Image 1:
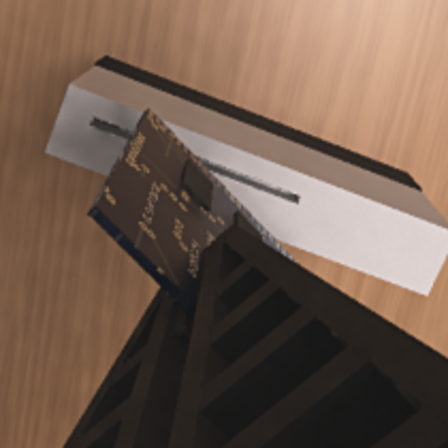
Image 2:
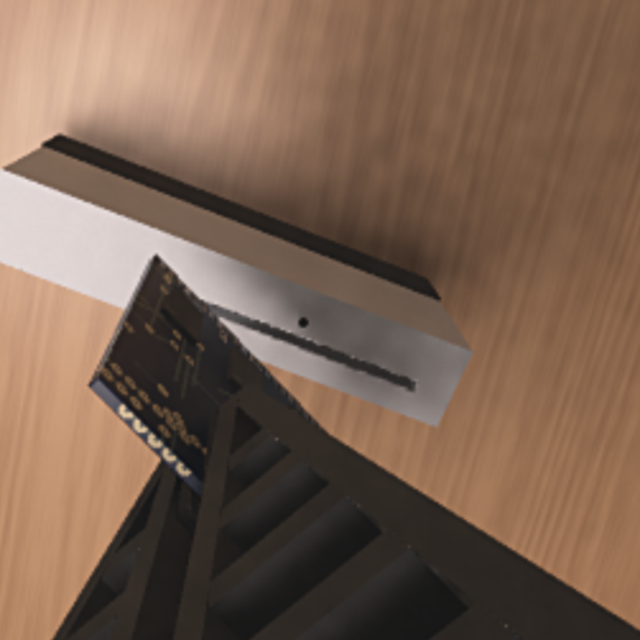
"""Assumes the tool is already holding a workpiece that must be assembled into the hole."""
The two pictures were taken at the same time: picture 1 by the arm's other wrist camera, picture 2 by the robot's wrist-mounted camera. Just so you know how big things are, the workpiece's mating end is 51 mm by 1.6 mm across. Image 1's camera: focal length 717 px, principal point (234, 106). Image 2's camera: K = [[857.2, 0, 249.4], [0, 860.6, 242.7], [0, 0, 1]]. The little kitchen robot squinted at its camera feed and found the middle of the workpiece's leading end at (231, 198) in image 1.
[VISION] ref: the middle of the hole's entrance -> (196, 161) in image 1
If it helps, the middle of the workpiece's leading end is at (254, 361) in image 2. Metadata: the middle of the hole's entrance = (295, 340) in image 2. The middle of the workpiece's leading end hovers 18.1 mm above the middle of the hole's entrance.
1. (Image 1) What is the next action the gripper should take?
Roll the workpiece 26.0 degrees counterclockwise, as seen from its rear end. Move the workpiece 8.2 mm left and 2.3 mm toward the camera. Then push it straight in.
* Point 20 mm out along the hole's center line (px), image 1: (192, 187)
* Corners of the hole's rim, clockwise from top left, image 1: (94, 118), (299, 196), (296, 204), (91, 126)
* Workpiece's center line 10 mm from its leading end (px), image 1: (230, 215)
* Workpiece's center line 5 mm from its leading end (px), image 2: (254, 372)
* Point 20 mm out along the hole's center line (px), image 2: (299, 381)
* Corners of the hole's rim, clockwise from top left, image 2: (174, 289), (416, 381), (411, 390), (171, 299)
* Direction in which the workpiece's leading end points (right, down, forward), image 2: [0.00, -0.22, 0.98]
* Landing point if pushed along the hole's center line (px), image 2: (254, 326)
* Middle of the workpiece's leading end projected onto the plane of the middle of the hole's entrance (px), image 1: (230, 173)
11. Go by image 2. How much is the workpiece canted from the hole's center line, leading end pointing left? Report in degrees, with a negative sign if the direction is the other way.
0.6
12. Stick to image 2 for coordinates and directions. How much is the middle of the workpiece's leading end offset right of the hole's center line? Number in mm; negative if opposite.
-7.8
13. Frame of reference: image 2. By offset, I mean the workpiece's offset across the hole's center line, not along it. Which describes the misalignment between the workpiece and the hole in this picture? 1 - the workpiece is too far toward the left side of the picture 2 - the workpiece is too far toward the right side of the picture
1
